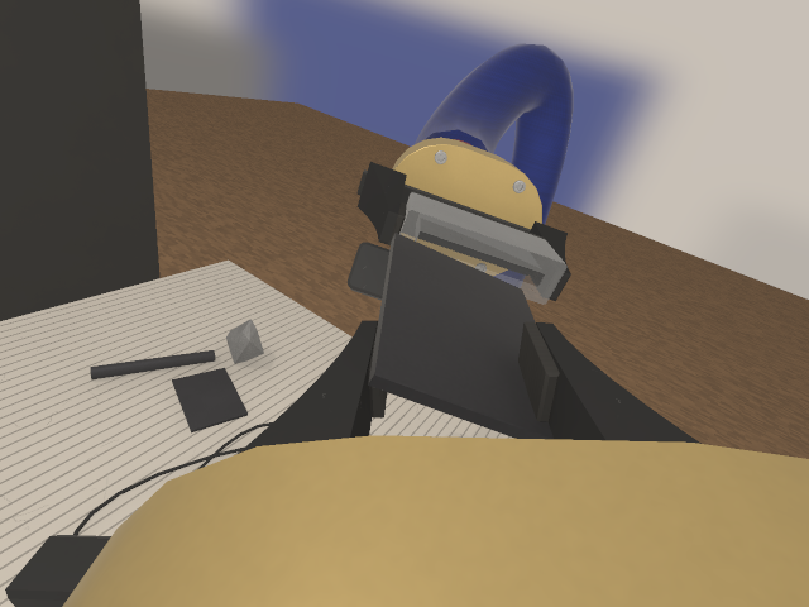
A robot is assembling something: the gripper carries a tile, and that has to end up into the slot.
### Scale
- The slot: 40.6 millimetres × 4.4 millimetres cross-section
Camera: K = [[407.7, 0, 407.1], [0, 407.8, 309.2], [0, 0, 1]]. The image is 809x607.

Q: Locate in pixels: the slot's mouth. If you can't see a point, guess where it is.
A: (481, 259)
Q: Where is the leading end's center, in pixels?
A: (458, 265)
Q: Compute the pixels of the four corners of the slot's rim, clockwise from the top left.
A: (420, 231), (545, 274), (538, 286), (415, 244)
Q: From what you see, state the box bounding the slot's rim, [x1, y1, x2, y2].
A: [415, 231, 545, 286]
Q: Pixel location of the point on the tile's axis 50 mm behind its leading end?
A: (479, 399)
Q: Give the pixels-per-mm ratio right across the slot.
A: 3.4
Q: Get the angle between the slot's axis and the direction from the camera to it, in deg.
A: 23°
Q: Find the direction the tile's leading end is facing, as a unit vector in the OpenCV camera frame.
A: [0.03, -0.55, 0.84]
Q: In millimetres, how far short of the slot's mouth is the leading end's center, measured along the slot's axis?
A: 11.9 mm
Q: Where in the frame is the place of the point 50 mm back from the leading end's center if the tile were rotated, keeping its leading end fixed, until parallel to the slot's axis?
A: (484, 380)
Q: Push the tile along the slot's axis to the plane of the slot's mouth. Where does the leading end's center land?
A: (455, 250)
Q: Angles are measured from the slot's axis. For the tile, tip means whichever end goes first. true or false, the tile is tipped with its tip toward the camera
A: true
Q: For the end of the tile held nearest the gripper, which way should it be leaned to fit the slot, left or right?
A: right
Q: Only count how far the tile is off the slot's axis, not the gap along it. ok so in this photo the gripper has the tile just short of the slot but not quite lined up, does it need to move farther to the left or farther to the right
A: farther to the right
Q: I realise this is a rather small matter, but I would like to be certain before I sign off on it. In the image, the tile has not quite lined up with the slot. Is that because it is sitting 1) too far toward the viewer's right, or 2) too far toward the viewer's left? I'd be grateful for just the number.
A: 2
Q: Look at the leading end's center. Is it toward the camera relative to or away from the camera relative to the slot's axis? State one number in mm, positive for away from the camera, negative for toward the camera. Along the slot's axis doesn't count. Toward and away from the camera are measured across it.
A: -5.3
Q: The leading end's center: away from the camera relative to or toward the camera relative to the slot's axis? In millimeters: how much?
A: toward, 5.3 mm
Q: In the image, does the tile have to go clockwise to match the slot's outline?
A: No.
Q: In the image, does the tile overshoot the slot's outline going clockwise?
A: Yes.
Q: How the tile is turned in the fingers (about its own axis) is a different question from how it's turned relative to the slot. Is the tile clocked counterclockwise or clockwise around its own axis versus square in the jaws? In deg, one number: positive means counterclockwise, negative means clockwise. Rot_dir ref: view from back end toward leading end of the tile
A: -25
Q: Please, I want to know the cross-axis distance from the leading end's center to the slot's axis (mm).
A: 8.4 mm
